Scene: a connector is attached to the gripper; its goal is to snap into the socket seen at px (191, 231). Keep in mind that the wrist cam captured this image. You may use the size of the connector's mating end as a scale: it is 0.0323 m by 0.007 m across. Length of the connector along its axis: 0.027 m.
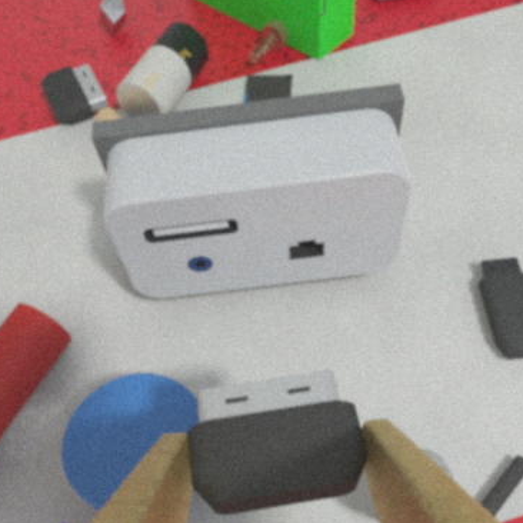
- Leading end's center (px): [265, 386]
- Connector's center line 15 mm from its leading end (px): [276, 445]
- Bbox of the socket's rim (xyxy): [144, 219, 238, 242]
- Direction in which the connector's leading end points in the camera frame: [-0.15, -0.82, 0.55]
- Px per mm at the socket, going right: 2.9
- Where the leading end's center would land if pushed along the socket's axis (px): [241, 152]
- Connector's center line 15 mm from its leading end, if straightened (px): [272, 447]
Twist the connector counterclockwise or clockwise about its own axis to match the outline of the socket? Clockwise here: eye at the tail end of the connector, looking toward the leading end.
Counterclockwise
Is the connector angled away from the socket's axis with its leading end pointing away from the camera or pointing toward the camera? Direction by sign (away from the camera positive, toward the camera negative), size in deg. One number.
4
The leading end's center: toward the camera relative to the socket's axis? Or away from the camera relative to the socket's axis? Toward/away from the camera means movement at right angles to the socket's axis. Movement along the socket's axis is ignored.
Toward
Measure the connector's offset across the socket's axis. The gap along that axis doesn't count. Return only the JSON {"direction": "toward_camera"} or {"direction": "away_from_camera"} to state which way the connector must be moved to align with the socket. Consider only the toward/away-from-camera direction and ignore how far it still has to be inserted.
{"direction": "away_from_camera"}
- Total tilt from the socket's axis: 5 degrees
